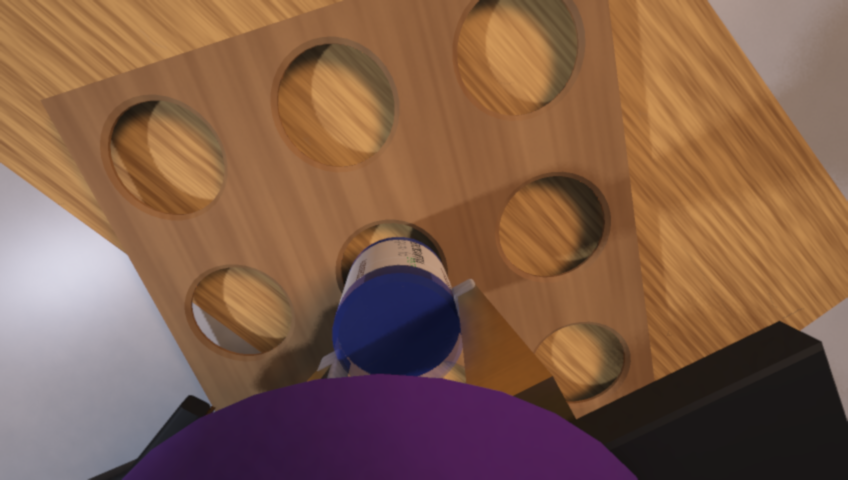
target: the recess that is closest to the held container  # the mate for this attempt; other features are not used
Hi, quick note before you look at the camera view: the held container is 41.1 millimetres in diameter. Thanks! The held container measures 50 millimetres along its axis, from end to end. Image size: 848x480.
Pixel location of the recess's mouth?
[391, 273]

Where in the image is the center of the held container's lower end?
[397, 282]

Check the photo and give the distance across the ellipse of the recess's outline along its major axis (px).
103

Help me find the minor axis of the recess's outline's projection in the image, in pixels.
94

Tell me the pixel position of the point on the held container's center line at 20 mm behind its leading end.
[398, 300]

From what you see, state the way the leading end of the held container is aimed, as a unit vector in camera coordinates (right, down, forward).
[-0.08, -0.24, 0.97]

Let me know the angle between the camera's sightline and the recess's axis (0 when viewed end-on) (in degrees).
23

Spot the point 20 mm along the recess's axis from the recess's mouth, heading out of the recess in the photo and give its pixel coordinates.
[388, 293]

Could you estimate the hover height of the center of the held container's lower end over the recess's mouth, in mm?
6.6

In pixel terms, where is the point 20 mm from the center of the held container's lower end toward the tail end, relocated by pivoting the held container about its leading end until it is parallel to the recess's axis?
[394, 304]

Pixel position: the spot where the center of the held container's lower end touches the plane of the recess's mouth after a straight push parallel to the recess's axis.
[398, 276]

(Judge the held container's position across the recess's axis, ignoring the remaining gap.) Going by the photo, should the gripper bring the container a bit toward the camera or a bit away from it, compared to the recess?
A bit toward the camera, 0.8 mm.

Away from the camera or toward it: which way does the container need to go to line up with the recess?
toward

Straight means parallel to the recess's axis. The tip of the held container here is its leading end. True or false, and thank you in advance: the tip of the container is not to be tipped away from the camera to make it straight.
True

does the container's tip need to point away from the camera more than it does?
no

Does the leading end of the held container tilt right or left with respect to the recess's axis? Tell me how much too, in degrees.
3° left

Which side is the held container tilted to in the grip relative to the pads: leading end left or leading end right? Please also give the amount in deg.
2° left
